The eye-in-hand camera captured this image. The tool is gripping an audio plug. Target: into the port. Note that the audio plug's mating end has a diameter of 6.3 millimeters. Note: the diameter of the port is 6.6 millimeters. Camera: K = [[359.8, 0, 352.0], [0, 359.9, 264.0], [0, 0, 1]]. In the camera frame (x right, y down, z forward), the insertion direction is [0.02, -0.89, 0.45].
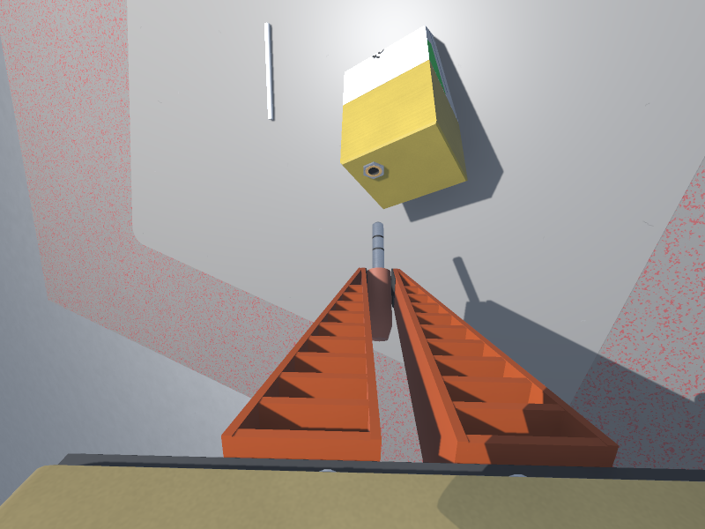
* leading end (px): (377, 223)
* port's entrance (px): (373, 171)
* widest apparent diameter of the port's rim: 11 px
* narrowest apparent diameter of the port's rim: 7 px
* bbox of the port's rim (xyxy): [368, 167, 379, 174]
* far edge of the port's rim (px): (373, 175)
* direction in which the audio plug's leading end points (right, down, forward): [0.02, -0.91, 0.42]
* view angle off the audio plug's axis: 58.7°
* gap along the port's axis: 35.4 mm
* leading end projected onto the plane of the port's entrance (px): (377, 175)
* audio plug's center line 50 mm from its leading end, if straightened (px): (378, 307)
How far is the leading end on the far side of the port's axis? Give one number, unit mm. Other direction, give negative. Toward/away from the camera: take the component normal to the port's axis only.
+3.4
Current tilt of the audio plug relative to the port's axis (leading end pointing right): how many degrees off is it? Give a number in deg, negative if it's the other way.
-0.1
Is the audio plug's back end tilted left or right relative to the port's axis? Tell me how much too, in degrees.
right, 0.1°
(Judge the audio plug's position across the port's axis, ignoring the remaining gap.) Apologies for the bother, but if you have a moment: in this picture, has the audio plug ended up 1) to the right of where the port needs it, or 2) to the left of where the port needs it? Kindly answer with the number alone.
1
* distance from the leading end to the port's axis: 4.0 mm
